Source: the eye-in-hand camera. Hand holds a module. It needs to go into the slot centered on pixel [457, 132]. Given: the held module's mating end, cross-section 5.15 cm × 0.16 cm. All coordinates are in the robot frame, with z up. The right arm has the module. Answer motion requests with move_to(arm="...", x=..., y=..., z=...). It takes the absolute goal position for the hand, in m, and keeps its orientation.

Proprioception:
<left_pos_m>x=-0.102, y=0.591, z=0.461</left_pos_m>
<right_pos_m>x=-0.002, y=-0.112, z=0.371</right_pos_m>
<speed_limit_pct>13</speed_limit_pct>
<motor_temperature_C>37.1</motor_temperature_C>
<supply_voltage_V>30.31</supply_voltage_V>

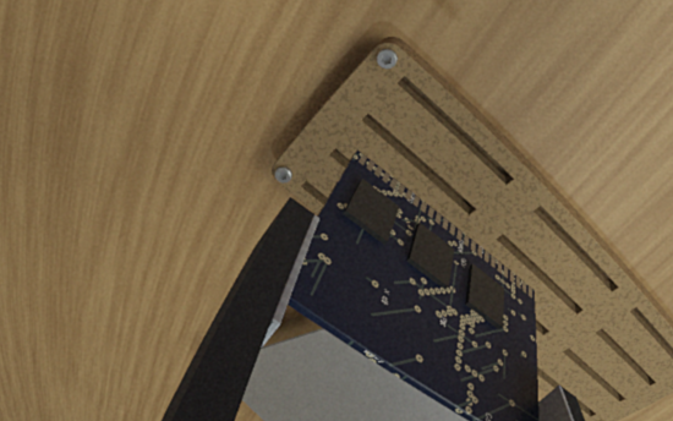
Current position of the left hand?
x=-0.102, y=0.591, z=0.461

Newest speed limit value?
13%

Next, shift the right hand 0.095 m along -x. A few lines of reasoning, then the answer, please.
Now at x=-0.002, y=-0.112, z=0.371
Move by x=-0.095, y=0.000, z=0.000
x: -0.002 - 0.095 = -0.097
y: -0.112 + 0.000 = -0.112
z: 0.371 + 0.000 = 0.371
Answer: move_to(arm="right", x=-0.097, y=-0.112, z=0.371)
